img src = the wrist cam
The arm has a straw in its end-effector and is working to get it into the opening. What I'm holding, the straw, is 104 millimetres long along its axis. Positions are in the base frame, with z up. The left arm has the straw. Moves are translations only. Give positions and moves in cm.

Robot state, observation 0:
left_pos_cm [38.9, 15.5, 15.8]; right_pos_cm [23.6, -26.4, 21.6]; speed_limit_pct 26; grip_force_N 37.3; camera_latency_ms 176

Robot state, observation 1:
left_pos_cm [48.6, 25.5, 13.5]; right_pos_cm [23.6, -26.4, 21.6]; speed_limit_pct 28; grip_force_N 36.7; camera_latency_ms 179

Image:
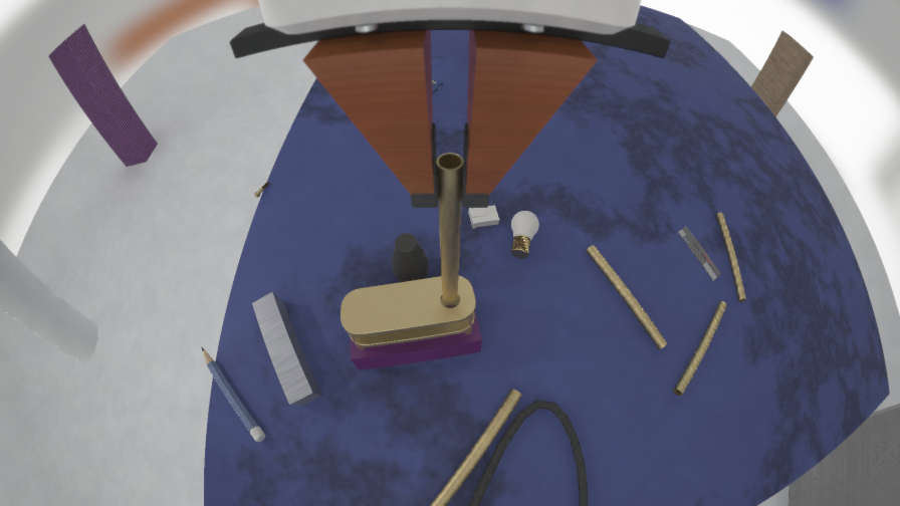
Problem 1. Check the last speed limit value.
28%
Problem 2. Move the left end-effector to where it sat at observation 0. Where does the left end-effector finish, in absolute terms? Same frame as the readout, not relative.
[38.9, 15.5, 15.8]
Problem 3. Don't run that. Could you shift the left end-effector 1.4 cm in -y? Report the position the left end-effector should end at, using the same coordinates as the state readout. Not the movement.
[48.6, 24.1, 13.5]
